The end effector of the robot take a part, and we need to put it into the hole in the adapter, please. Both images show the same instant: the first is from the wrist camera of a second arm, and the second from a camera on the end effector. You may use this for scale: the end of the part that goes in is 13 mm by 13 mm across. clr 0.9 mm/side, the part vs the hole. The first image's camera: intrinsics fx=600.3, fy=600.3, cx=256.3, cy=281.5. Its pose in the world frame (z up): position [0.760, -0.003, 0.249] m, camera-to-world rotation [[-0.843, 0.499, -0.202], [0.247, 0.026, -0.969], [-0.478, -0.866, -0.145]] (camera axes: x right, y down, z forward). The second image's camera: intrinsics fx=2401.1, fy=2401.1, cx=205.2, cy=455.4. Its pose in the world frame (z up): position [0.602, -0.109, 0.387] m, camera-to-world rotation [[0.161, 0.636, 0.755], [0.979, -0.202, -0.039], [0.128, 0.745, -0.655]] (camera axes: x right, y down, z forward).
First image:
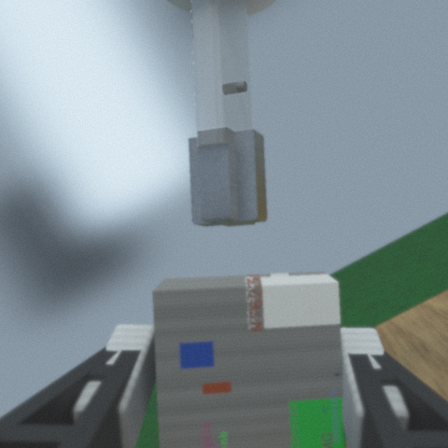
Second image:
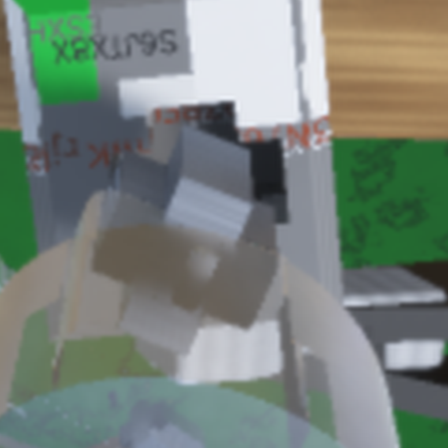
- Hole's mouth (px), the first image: (225, 277)
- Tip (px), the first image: (230, 223)
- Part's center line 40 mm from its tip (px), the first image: (220, 9)
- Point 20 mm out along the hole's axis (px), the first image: (220, 169)
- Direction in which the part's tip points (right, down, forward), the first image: [0.05, 1.00, 0.00]
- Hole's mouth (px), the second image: (199, 188)
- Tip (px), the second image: (186, 207)
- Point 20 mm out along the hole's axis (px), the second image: (196, 260)
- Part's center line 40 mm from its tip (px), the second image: (182, 378)
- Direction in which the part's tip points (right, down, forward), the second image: [0.00, -0.38, 0.93]
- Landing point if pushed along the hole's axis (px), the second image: (188, 174)
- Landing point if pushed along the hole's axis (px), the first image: (232, 277)
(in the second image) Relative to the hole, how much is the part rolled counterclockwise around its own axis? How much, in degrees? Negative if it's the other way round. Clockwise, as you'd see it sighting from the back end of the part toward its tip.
-28
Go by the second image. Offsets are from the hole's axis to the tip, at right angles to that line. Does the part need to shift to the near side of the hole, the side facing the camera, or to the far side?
far
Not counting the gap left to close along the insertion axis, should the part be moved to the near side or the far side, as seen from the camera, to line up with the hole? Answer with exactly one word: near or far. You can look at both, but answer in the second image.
far
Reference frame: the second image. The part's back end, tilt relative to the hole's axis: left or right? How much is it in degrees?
Right, 1°
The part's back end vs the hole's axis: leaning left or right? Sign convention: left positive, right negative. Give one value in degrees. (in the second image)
-1
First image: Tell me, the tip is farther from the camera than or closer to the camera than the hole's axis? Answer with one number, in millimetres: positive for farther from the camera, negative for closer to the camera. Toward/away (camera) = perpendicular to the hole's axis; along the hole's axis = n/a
1
